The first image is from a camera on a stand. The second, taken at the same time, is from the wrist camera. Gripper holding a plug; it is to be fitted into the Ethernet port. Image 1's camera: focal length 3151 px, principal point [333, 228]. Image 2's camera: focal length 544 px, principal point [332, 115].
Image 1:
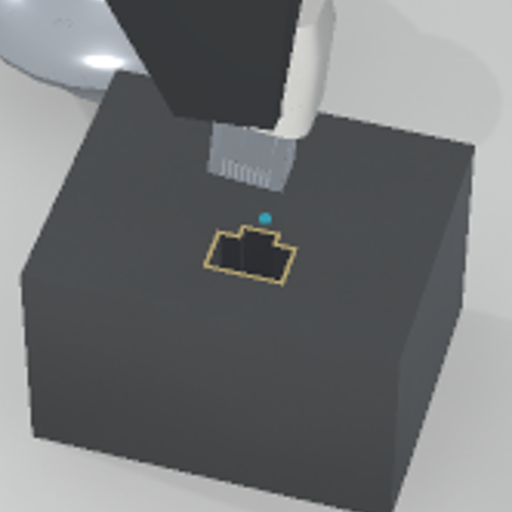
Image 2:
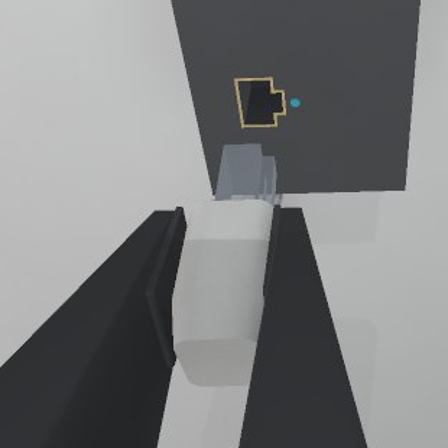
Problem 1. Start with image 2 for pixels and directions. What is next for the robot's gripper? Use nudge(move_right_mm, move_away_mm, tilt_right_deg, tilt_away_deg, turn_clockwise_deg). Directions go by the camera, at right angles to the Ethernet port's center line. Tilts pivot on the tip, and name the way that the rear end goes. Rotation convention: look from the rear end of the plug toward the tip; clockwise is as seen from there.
nudge(0.0, 0.0, -2, -5, 0)
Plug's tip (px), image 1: [250, 168]
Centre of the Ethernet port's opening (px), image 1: [250, 257]
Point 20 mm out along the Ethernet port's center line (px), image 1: [250, 168]
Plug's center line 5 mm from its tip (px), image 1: [253, 145]
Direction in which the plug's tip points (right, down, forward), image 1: [-0.11, 0.66, 0.74]
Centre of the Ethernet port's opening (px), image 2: [256, 103]
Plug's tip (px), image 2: [246, 165]
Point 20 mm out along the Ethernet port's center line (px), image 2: [246, 164]
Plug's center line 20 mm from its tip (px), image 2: [235, 256]
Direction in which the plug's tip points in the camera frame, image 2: [-0.03, -0.67, 0.74]
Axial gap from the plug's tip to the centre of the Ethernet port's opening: 20.1 mm
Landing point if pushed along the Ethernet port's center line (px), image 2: [256, 103]
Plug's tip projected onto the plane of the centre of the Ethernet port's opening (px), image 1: [250, 257]
